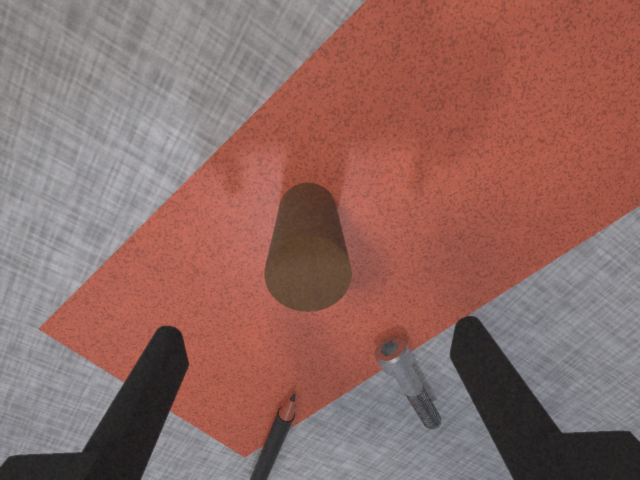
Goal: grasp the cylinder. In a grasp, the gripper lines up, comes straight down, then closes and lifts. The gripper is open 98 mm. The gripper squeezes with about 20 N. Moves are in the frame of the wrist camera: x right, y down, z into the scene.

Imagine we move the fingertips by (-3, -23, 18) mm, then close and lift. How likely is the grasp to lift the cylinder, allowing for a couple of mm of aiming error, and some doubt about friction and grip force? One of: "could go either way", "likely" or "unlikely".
likely

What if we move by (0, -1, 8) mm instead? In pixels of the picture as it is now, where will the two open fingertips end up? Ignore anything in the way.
(195, 336) and (442, 329)

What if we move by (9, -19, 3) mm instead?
(214, 292) and (470, 285)

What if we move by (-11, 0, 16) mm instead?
(176, 333) and (409, 326)

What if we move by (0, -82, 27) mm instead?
(211, 145) and (427, 141)

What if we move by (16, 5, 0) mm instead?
(232, 359) and (493, 350)

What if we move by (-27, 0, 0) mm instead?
(115, 345) and (379, 337)

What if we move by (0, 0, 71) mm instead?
(235, 307) and (403, 302)

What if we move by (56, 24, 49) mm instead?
(333, 362) and (521, 356)
